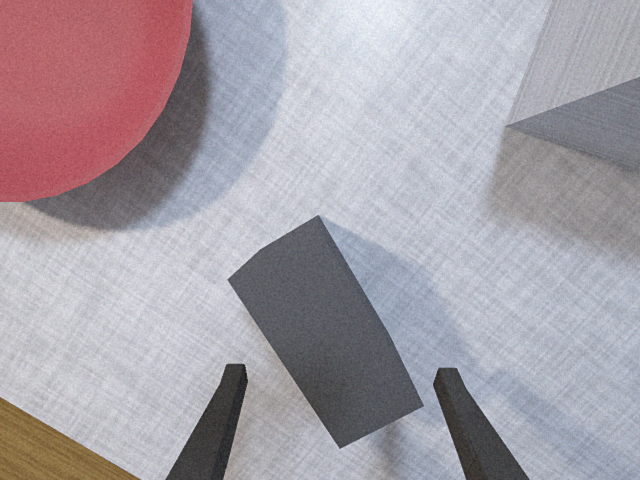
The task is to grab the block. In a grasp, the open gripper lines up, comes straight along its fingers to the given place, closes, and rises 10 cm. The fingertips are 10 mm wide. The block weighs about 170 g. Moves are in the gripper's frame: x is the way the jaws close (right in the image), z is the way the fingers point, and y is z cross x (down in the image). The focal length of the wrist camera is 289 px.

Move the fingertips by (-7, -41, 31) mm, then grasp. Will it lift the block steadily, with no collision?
Yes

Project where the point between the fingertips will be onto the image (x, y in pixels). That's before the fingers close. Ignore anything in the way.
(325, 255)
